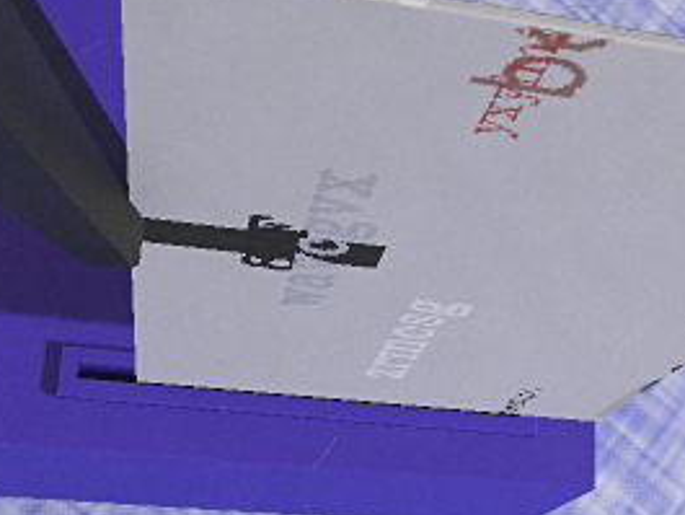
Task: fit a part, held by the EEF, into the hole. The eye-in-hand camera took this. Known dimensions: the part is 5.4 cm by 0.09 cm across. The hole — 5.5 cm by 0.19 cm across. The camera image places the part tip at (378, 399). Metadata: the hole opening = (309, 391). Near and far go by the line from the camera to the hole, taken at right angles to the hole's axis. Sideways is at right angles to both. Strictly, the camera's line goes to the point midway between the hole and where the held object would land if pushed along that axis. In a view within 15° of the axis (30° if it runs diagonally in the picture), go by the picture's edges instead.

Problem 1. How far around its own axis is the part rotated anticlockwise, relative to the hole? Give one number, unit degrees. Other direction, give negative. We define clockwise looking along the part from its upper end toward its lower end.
0.0

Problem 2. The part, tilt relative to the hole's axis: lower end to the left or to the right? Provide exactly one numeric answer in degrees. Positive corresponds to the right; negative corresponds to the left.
0.1

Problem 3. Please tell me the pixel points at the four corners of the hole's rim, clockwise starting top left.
(81, 362), (519, 402), (518, 416), (79, 378)

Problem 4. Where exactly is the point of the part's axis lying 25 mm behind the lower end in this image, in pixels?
(420, 340)

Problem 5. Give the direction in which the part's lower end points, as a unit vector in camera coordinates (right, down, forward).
[-0.28, 0.23, 0.93]

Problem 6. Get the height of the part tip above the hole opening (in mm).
12.3

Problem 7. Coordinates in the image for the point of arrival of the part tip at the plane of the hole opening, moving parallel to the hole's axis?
(362, 421)

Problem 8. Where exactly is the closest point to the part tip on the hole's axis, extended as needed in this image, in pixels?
(322, 366)

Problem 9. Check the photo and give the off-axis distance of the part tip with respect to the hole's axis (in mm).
7.5
